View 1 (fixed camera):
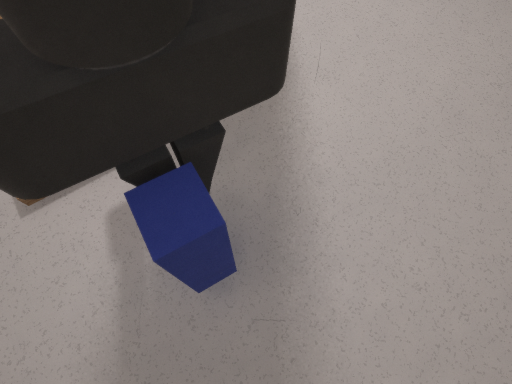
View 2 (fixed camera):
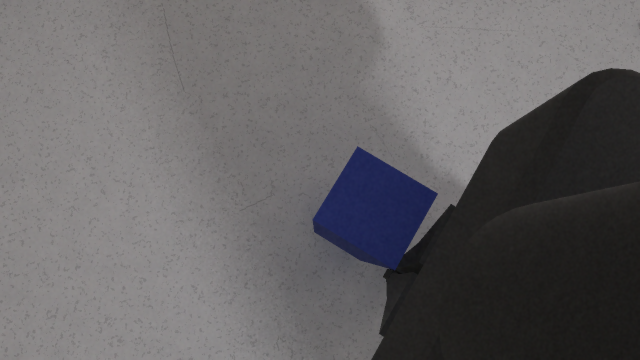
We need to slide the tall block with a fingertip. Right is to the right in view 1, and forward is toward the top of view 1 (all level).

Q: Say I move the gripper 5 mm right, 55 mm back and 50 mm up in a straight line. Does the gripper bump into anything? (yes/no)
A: yes
